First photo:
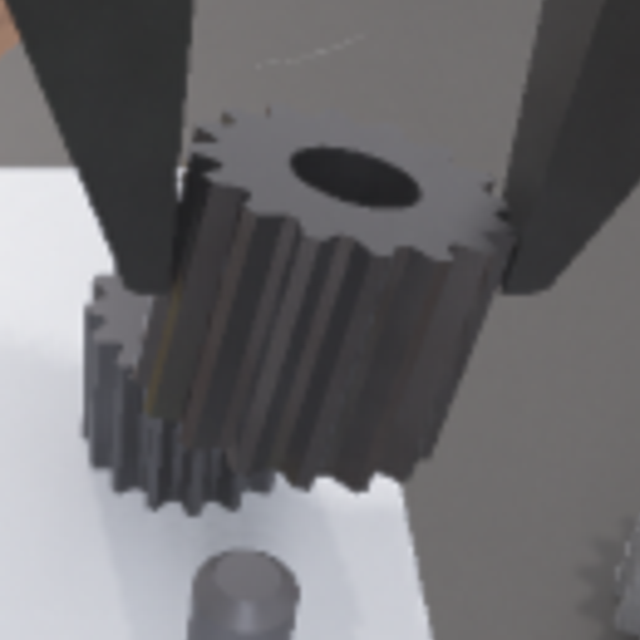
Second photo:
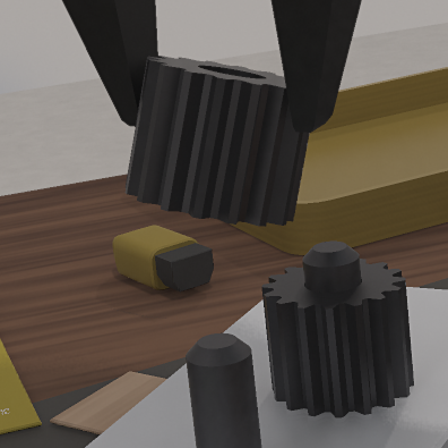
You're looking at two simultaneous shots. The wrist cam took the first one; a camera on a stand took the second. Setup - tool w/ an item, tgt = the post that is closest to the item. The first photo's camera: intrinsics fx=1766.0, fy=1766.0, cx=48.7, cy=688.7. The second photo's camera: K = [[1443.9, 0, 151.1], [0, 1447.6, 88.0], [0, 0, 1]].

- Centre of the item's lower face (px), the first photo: (283,403)
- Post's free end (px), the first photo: (247,576)
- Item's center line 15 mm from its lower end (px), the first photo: (336,237)
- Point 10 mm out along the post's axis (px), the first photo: (258,503)
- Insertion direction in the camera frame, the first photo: [0.00, 0.59, 0.81]
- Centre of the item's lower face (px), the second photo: (208,203)
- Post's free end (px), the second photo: (217,340)
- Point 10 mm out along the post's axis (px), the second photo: (210,278)
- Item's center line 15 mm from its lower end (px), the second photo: (226,105)
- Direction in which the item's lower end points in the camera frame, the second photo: [-0.17, 0.98, 0.11]
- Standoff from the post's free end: 22 mm
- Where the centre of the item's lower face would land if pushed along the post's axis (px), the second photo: (223,340)
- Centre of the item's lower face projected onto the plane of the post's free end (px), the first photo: (258,573)
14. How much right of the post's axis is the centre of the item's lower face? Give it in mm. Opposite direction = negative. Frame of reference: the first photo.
1
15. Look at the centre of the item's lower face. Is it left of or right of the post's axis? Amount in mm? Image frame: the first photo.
1 mm right
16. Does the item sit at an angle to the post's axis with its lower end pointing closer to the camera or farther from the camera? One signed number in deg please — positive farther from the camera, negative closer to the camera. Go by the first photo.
-15
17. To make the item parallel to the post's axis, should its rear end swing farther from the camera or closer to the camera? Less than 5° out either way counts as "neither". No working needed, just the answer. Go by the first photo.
Closer
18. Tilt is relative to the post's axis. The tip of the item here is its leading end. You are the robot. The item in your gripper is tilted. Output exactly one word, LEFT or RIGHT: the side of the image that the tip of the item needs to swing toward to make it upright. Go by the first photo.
RIGHT
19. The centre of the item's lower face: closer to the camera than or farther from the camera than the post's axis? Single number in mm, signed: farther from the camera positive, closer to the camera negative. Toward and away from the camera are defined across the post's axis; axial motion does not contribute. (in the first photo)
1
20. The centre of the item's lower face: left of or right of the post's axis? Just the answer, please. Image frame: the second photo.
Right
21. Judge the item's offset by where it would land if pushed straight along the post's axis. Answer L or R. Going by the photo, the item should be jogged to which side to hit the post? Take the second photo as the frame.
L
